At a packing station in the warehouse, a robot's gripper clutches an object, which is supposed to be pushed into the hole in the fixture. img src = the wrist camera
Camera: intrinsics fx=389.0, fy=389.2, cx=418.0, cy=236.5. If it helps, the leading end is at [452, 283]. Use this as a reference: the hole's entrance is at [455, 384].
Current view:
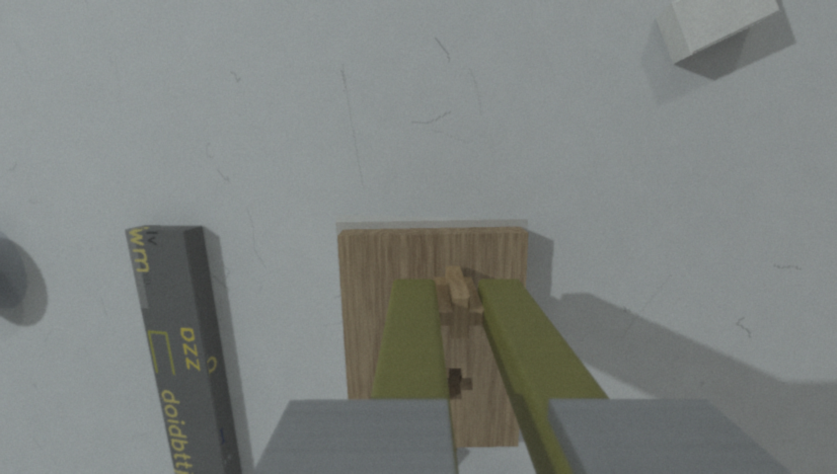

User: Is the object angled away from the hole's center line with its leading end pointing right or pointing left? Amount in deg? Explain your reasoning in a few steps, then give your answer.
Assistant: Leading end at [452, 283]
20 mm back along its center line: [457, 305]
If it were straight, that would be at [457, 305]
The difference has a component of 0.0 px left
At about 3.29 px/mm, that's 0.0 / 3.29 = 0.0 mm
Its rear end leans asin(0.0 / 20) = 0° that way
Answer: 0°
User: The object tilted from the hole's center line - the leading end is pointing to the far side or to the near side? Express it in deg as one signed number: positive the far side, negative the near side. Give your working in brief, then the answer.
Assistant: If it were straight, the object would be seen about 20° from end-on
It's seen about 20° from end-on
Its rear end leans 20 - 20 = 0°
Answer: 0
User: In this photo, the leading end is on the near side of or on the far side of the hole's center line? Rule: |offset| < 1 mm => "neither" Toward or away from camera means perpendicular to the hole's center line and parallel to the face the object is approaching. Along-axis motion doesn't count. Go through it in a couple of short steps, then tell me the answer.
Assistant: Leading end at [452, 283], hole at [455, 384]
Gap along the axis ≈ 1.7 mm
Pushed straight in, it lands at [451, 281]
Its miss has a component of 101.5 px to the near side
Scale that way ≈ 2.48 px/mm
Offset = 101.5 / 2.48 = 40.9 mm
Answer: Near side
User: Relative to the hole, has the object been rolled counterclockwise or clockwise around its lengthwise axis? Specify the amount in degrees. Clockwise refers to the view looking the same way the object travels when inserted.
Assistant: Clockwise, 1°
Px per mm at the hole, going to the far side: 2.3
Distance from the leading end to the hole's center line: 41.3 mm
